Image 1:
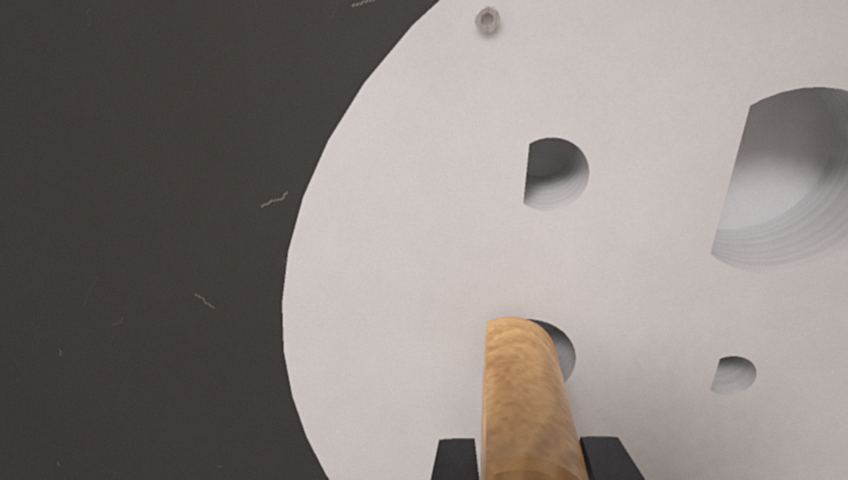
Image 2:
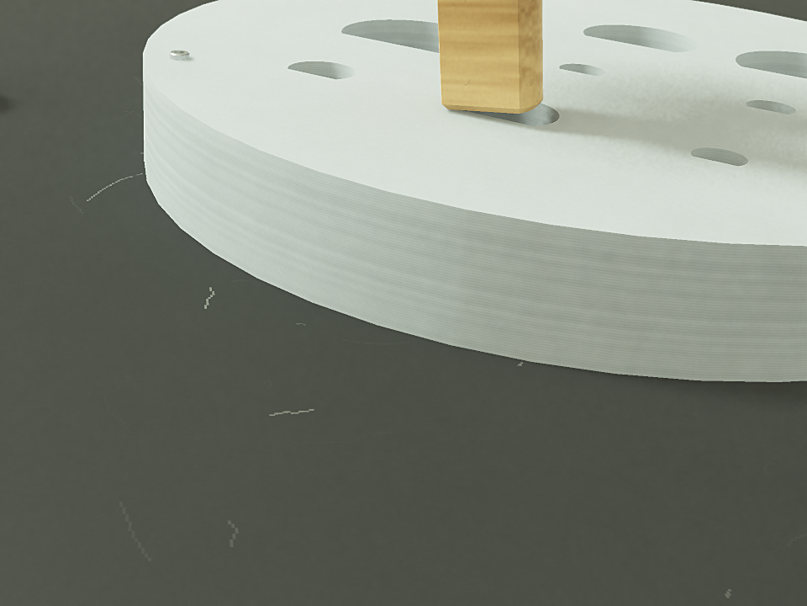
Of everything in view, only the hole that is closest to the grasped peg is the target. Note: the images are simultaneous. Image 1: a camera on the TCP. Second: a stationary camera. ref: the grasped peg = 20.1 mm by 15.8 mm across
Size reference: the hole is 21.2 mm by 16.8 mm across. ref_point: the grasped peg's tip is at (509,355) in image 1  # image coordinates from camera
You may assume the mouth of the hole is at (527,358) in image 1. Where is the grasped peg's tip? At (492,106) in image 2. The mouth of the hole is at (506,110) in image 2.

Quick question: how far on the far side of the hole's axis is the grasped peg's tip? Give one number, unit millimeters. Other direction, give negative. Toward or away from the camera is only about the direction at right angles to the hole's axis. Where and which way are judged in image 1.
-2

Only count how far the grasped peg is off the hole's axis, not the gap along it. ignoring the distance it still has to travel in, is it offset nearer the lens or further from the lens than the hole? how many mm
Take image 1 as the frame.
nearer the lens, 2 mm
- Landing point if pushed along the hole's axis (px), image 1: (509,351)

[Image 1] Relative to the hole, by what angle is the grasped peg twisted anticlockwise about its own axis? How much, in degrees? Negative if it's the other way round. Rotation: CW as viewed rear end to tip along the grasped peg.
0.2

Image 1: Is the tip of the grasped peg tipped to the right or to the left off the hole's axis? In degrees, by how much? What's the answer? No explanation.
1.1 deg left

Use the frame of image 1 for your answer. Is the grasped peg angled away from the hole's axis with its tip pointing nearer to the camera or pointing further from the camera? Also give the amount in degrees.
8.2 deg further

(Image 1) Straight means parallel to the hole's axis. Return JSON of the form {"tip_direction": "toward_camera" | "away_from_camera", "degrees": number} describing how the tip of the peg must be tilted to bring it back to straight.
{"tip_direction": "toward_camera", "degrees": 8.2}
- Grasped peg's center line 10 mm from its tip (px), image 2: (490,55)
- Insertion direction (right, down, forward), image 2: [-0.08, 0.90, 0.43]
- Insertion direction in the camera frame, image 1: [0.12, -0.42, 0.90]
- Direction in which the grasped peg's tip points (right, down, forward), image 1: [0.12, -0.28, 0.95]
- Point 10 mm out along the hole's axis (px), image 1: (530,388)

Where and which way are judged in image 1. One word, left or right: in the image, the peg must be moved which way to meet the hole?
right

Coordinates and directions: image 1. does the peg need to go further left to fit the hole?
no
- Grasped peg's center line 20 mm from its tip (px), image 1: (514,408)
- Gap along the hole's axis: 1 mm
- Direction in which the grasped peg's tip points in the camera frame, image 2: [0.05, 0.93, 0.37]
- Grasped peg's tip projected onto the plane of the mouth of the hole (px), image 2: (491,113)
